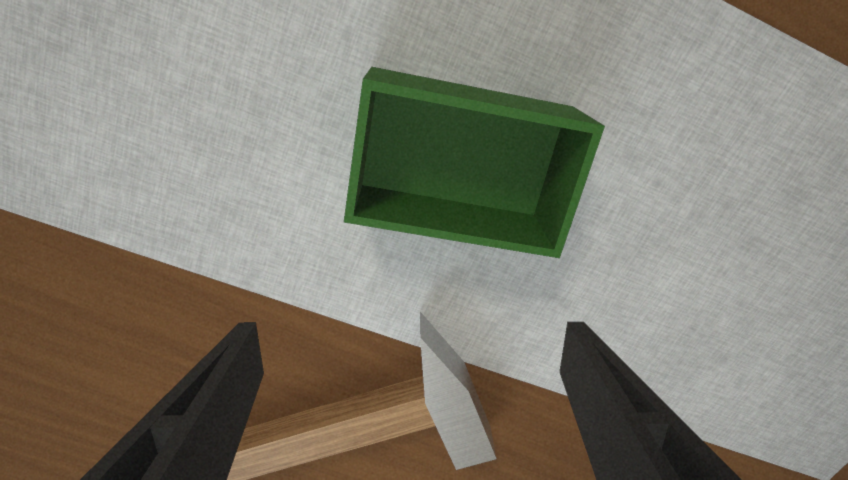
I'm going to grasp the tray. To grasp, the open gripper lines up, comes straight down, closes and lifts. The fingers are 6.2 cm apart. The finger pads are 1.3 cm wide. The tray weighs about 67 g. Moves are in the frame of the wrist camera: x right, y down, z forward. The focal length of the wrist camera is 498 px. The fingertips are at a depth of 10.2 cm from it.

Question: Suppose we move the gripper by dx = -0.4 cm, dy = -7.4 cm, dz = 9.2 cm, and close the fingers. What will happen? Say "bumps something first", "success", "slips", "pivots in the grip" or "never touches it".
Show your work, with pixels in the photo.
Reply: Open fingertips: (327, 106) and (487, 107)
Their height above the table: 5.7 cm
Way in: clear.
Between the pads: nothing. They close 1.0 cm short of it.
Answer: never touches it

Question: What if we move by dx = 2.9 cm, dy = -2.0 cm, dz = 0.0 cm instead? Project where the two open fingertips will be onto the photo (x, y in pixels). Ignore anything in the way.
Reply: (400, 250) and (701, 250)

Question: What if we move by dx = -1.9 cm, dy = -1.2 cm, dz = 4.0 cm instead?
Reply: (241, 275) and (459, 275)

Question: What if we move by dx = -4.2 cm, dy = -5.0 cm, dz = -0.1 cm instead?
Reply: (50, 99) and (358, 102)
